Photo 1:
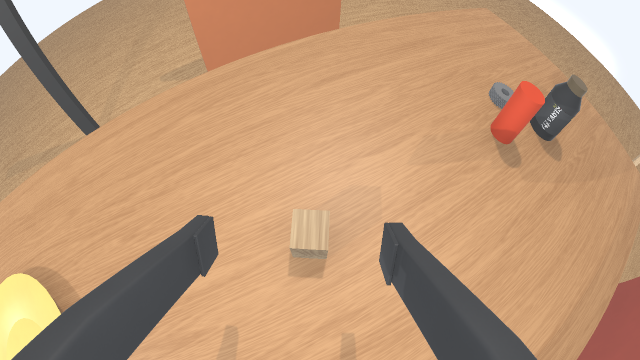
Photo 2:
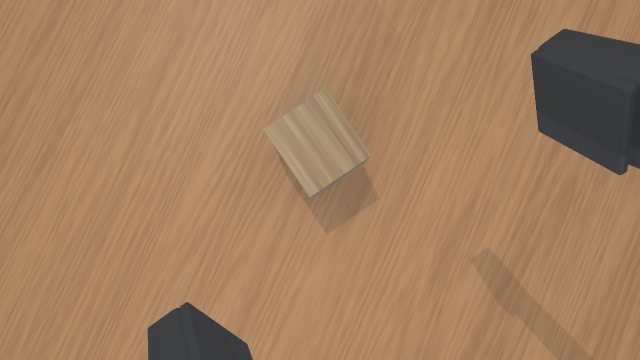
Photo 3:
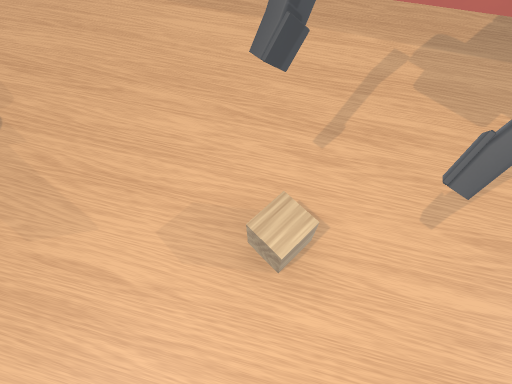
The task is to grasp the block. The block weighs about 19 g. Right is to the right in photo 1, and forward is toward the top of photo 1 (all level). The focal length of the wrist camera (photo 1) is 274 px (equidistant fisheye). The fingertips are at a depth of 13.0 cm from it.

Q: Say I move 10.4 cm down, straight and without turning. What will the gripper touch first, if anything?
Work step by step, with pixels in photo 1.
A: Path of the gripper's tip: (296, 240) to (304, 272)
Height above the table: 10.7 cm to 0.2 cm
After 10.0 cm, a finger hits the table at (253, 278).
Answer: The table

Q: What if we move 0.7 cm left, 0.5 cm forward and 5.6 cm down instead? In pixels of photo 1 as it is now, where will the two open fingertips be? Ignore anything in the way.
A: (234, 251) and (352, 256)

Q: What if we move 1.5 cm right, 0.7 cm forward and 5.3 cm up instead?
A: (209, 171) and (453, 178)

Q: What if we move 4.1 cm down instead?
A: (237, 253) and (366, 258)

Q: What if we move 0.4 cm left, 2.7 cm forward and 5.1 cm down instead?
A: (239, 219) and (356, 224)
